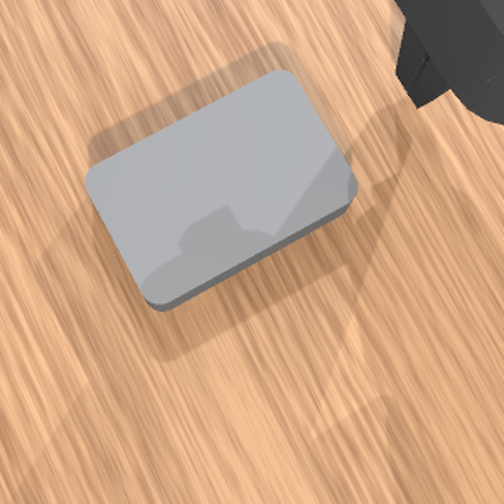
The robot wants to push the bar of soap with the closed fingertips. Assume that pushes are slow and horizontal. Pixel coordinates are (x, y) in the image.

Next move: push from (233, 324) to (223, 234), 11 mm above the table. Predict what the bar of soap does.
It slides along with almost no turn.
